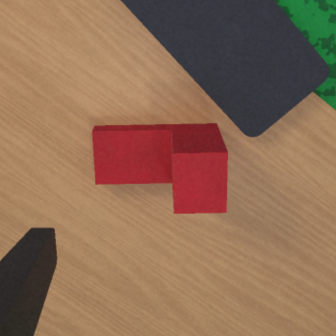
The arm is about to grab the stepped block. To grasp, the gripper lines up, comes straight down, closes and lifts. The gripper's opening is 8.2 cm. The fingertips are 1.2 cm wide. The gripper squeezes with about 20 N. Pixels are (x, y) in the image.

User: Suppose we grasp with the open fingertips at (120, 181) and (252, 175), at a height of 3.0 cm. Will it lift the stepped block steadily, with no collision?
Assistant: Yes.
